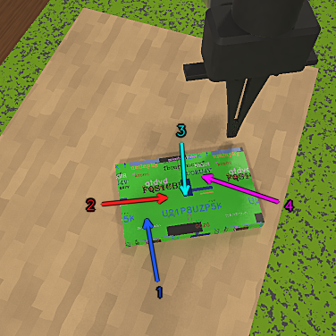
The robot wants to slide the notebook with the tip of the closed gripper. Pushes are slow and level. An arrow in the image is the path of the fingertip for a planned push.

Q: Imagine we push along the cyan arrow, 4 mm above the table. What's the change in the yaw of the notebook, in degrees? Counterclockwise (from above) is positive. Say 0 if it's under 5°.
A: 0
